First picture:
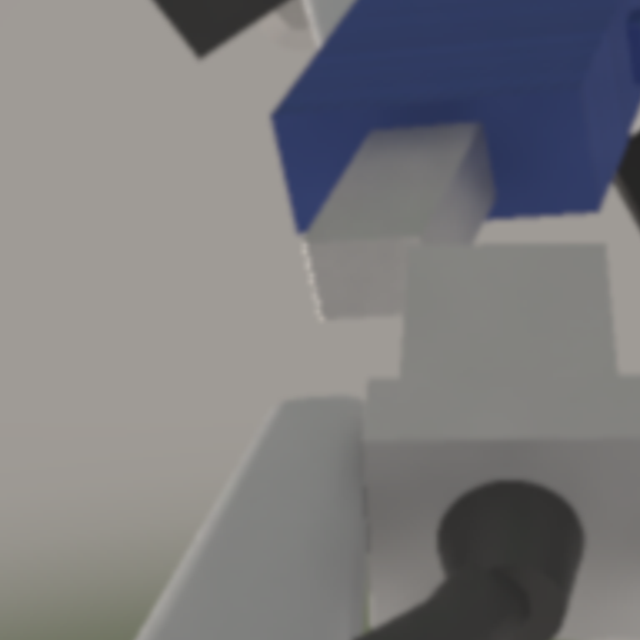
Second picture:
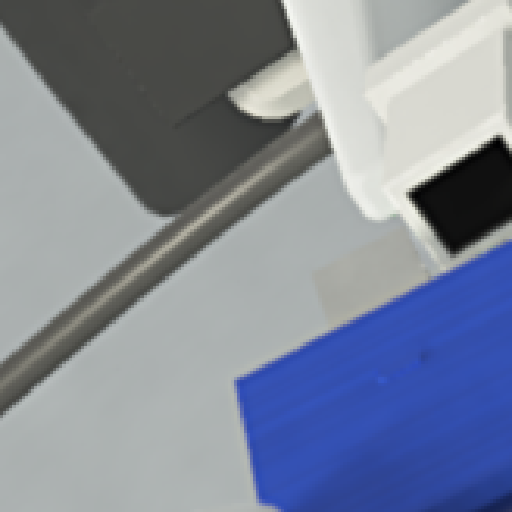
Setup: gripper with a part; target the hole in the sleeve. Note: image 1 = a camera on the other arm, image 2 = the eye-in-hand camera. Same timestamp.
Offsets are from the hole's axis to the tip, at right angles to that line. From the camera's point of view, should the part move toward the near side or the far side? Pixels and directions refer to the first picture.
Toward the near side.
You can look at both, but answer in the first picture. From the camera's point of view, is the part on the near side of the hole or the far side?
The far side.
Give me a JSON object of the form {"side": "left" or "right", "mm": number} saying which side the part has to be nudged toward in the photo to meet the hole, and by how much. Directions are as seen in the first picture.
{"side": "right", "mm": 9}
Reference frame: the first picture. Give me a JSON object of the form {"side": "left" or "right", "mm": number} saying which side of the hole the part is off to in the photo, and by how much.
{"side": "left", "mm": 9}
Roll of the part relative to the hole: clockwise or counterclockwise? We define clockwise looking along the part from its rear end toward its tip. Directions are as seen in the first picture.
clockwise
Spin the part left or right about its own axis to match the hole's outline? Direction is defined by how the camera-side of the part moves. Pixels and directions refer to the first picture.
right
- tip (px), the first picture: (369, 278)
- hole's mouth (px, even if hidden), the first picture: (508, 310)
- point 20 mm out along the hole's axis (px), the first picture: (506, 171)
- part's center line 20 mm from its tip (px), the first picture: (440, 152)
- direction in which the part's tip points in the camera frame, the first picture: [-0.21, 0.47, -0.86]
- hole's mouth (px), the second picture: (475, 196)
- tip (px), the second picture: (373, 278)
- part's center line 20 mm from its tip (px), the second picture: (410, 373)
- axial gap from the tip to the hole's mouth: 7 mm
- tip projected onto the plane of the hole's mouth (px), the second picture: (376, 241)
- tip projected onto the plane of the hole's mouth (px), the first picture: (364, 329)
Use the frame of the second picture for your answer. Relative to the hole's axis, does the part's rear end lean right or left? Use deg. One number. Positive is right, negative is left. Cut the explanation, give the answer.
9
